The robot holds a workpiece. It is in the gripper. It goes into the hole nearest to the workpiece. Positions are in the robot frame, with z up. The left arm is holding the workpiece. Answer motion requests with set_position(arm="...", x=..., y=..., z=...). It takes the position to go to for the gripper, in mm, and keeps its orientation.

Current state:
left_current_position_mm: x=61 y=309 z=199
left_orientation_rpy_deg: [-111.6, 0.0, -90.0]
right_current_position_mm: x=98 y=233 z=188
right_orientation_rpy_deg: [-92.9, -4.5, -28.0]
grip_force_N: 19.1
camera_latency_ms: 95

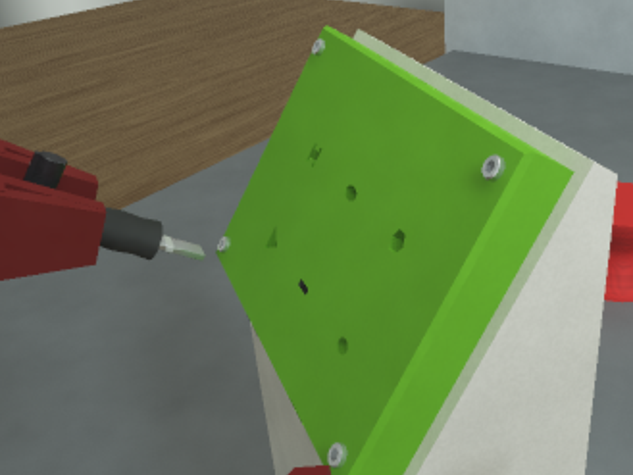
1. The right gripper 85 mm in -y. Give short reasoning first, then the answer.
Now at x=98 y=233 z=188
Move by x=0 y=-85 z=0
x: 98 + 0 = 98
y: 233 - 85 = 148
z: 188 + 0 = 188
Answer: set_position(arm="right", x=98, y=148, z=188)
